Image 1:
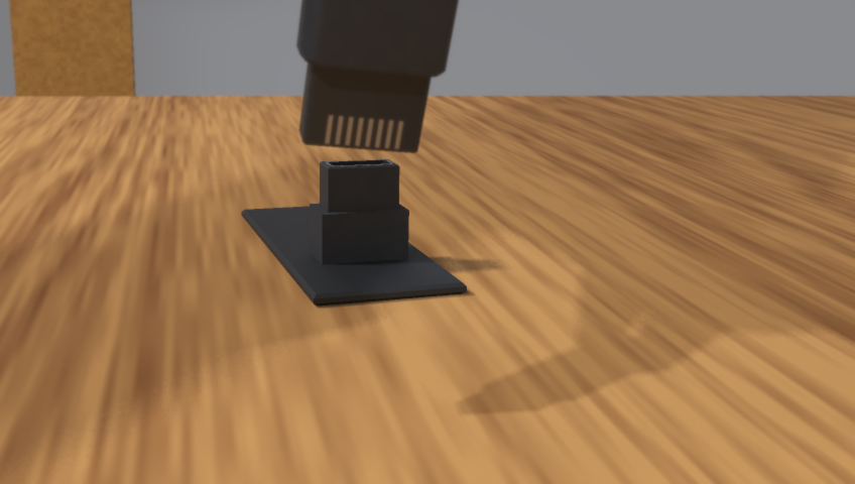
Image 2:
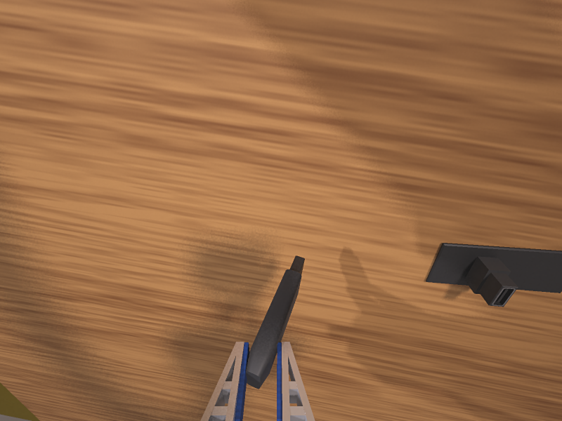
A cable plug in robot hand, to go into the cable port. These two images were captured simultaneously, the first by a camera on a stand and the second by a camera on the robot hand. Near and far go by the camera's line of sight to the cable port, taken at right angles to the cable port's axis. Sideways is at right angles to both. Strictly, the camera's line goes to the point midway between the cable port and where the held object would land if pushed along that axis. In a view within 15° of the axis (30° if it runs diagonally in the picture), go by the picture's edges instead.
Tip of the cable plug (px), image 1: (358, 142)
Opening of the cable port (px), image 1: (359, 163)
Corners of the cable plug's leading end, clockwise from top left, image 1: (298, 130), (410, 139), (418, 154), (302, 145)
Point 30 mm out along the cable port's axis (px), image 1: (360, 38)
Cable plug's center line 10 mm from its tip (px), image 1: (370, 62)
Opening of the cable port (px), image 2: (503, 297)
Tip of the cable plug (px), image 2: (298, 266)
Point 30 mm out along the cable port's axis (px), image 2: (543, 346)
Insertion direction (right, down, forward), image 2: [0.12, -0.52, 0.85]
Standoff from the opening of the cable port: 25 mm
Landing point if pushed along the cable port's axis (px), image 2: (300, 234)
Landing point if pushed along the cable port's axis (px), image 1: (356, 343)
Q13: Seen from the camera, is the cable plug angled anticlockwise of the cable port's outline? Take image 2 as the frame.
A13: No
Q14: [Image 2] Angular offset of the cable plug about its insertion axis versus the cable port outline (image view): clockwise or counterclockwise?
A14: clockwise
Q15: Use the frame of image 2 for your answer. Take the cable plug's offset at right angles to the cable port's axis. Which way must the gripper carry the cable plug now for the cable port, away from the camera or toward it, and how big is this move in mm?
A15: Away from the camera, 94 mm.
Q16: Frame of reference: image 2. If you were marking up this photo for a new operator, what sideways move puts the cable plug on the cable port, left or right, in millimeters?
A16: Right, 88 mm
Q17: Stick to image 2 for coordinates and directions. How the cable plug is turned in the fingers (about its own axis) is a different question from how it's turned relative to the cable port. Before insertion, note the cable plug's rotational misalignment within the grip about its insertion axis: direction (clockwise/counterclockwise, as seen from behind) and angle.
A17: Clockwise, 4.6°
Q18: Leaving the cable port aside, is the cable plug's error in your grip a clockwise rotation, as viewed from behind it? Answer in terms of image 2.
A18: Yes
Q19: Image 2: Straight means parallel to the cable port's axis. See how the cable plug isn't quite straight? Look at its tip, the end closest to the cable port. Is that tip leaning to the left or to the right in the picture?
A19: Right
